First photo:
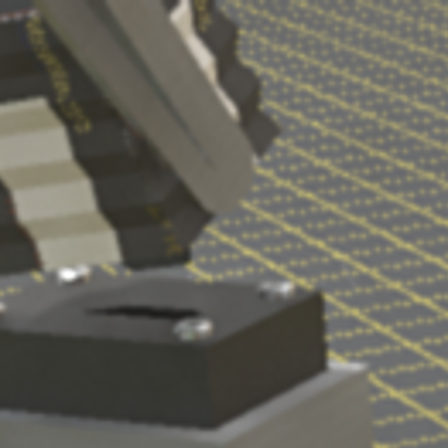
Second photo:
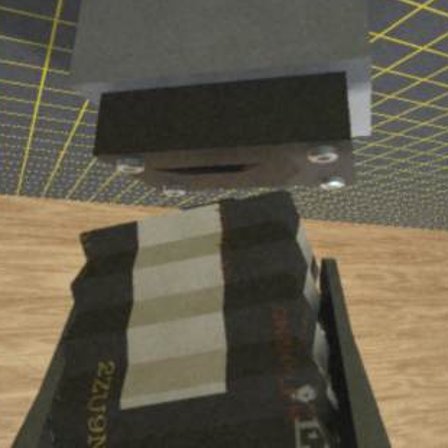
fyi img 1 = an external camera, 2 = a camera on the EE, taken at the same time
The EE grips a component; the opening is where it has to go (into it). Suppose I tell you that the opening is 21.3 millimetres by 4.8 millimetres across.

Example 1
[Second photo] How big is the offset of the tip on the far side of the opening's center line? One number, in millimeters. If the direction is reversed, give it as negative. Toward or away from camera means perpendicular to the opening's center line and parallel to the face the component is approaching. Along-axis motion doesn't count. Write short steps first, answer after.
The second photo: tip at [210, 205], opening at [210, 169]
The first photo: tip at [164, 264], opening at [153, 312]
Let g be the gap along the axis, d the offset away from the second photo's camera, and s the offset to the right in the second photo
s ≈ 0.2 mm
In the second photo it looks 7.6 mm out along the axis: 0.97 g + 0.24 d = 7.6
In the first photo it looks 2.4 mm across the axis (right is positive): 0.79 d - 0.62 s = 2.4
Solving: g = 7.0 mm, d = 3.2 mm
Answer: 3.2

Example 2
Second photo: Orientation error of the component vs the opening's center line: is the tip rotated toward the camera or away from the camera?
Away

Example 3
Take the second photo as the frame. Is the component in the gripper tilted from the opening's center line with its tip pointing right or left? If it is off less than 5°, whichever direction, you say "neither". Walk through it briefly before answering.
Tip at [210, 205]
30 mm back along its center line: [213, 353]
If it were straight, that would be at [204, 360]
The difference has a component of 8.5 px right
At about 5.42 px/mm, that's 8.5 / 5.42 = 1.6 mm
Its tail end leans asin(1.6 / 30) = 3° that way, so its tip points left
Answer: neither

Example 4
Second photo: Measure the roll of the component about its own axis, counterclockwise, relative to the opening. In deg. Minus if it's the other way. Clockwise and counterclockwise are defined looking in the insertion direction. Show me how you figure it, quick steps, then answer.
Across its tip, its midline runs from [186, 210] to [234, 199]
Matched to the opening, that would run from [186, 209] to [234, 200]
So it's rolled about 1° counterclockwise
Answer: 1

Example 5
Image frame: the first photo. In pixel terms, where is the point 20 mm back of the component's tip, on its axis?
[113, 156]

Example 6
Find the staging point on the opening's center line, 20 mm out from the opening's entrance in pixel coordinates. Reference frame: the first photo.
[142, 188]

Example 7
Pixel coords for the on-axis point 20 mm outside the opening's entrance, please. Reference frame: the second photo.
[207, 266]

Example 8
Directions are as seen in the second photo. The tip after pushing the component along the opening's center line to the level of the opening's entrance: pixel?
[211, 173]

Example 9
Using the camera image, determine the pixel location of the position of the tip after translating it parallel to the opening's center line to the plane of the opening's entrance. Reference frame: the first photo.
[168, 307]

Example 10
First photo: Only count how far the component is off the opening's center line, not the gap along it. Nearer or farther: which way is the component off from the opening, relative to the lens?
Farther
